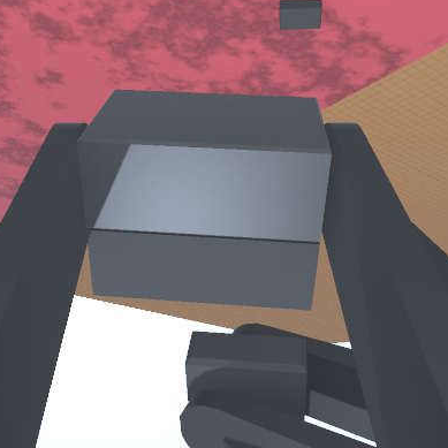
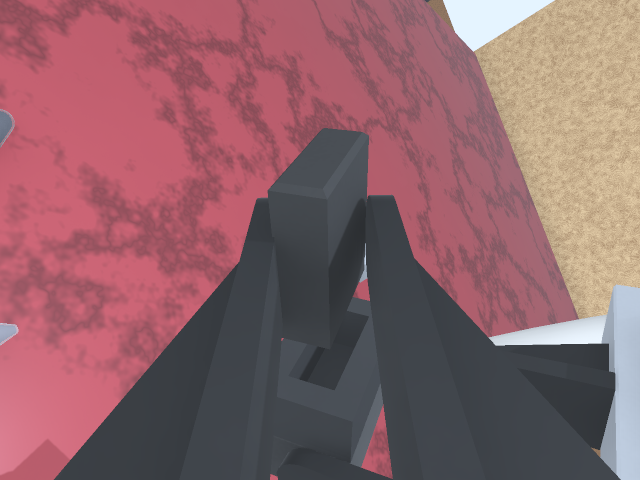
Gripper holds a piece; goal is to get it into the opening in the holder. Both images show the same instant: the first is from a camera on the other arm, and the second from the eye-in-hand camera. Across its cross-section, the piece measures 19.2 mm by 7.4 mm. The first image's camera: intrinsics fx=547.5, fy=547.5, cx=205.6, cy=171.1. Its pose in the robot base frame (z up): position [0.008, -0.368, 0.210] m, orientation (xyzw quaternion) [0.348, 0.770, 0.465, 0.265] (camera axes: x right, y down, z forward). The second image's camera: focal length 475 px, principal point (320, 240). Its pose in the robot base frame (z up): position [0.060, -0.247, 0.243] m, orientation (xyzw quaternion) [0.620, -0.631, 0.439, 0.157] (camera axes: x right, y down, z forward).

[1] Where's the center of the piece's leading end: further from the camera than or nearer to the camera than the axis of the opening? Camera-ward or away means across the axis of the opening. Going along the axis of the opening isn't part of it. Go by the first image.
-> Nearer
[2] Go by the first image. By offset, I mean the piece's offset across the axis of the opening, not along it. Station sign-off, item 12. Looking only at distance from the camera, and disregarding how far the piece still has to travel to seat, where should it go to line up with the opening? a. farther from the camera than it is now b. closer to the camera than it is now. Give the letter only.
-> a
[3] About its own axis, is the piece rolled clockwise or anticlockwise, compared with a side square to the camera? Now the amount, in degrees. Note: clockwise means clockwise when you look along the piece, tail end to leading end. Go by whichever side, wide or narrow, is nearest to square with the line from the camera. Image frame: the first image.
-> Anticlockwise, 5°
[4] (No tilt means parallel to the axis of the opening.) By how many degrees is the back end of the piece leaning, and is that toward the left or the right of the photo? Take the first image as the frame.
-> 3°, toward the right.
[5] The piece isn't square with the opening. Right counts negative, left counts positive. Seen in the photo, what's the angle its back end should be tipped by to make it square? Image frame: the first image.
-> 3°
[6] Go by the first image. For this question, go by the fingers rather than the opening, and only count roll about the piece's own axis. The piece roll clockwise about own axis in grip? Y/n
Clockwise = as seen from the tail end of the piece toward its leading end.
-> Yes
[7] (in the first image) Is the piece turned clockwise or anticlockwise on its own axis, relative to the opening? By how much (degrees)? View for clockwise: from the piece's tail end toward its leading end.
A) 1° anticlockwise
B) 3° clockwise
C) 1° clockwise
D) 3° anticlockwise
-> D
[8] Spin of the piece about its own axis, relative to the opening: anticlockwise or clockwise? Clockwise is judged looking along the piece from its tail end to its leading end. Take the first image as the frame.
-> Anticlockwise
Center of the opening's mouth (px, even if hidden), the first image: (206, 262)
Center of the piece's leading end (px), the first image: (246, 347)
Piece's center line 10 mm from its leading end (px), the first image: (247, 390)
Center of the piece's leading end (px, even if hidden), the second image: (326, 304)
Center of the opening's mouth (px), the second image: (331, 344)
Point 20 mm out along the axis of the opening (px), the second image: (332, 256)
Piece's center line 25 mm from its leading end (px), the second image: (323, 163)
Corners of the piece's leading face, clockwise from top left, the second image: (326, 268), (358, 275), (326, 348), (289, 339)
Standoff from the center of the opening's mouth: 15.4 mm
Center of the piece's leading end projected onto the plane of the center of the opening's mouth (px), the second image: (326, 371)
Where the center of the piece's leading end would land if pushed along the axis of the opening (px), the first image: (251, 271)
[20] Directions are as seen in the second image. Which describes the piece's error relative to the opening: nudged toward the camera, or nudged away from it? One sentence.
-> It's nudged toward the camera.
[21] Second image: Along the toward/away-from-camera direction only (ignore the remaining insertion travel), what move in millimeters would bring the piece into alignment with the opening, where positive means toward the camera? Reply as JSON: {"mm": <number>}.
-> {"mm": -7.0}
